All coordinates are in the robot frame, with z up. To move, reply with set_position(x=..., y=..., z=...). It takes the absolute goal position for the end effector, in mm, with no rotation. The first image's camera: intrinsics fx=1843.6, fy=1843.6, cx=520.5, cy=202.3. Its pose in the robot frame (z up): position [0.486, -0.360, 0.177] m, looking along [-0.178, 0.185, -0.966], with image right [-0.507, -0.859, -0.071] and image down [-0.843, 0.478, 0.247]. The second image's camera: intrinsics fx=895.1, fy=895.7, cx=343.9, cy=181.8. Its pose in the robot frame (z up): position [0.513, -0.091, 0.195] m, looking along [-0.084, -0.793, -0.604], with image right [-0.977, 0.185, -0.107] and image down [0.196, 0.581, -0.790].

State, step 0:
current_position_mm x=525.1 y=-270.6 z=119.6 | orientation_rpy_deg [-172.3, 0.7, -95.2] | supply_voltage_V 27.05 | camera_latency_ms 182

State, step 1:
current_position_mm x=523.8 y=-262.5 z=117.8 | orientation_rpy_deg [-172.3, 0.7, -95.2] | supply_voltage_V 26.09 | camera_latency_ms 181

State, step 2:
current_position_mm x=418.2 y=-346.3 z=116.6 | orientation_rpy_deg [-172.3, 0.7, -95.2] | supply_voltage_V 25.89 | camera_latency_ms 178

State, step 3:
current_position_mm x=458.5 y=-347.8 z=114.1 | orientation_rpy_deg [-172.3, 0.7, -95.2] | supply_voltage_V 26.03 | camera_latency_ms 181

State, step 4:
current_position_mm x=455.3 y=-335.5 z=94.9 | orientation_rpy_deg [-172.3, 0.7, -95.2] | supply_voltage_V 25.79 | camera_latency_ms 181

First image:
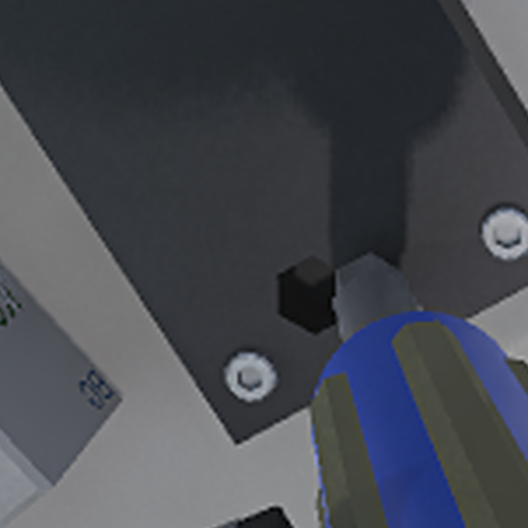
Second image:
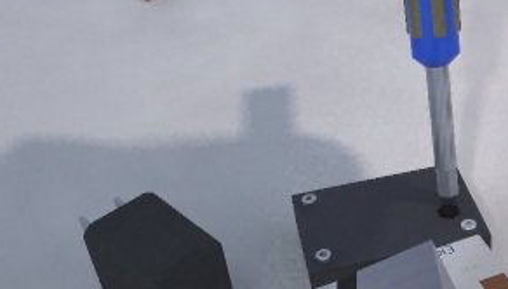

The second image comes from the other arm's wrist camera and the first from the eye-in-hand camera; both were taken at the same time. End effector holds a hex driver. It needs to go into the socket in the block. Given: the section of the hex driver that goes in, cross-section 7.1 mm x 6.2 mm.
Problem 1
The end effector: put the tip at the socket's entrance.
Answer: set_position(x=456.9, y=-329.9, z=92.5)
